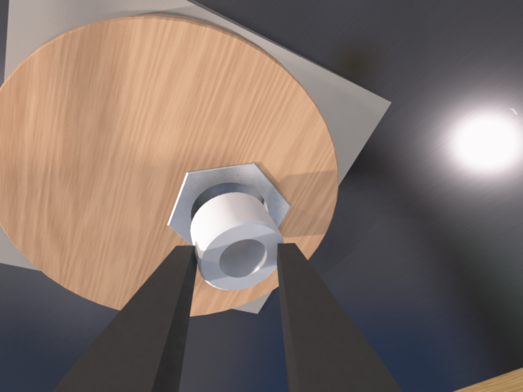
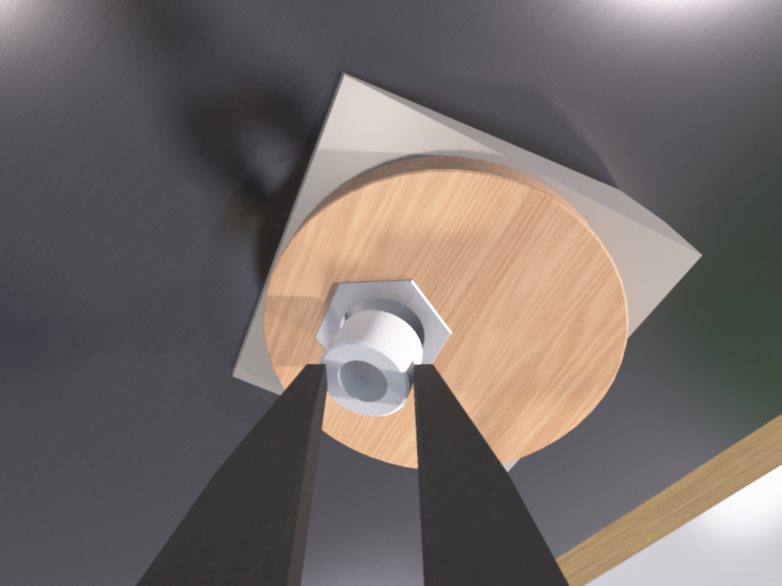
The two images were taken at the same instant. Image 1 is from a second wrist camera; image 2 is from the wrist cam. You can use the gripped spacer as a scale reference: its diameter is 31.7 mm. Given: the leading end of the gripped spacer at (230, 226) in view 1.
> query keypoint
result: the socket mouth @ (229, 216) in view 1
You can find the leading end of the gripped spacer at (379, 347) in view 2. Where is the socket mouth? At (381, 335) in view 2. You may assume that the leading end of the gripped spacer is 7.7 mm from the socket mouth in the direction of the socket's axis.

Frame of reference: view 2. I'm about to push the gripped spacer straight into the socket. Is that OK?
No. Swing the gripped spacer's back end 10 degrees right, pivoting on its leading end. Then slide it straight in.

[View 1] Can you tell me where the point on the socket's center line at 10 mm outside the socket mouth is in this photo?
(231, 230)

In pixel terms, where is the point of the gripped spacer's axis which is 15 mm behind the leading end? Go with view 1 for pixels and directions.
(240, 250)

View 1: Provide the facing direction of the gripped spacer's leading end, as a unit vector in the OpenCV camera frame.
[-0.30, -0.50, 0.81]

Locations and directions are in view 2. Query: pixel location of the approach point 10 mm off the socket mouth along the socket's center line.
(379, 351)

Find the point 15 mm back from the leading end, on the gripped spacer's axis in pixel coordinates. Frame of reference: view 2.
(366, 372)

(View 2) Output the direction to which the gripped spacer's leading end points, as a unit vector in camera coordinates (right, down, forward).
[0.27, -0.48, 0.83]

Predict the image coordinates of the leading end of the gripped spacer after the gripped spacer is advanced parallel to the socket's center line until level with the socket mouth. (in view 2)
(381, 335)

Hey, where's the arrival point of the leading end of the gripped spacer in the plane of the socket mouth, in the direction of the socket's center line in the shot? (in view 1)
(229, 215)
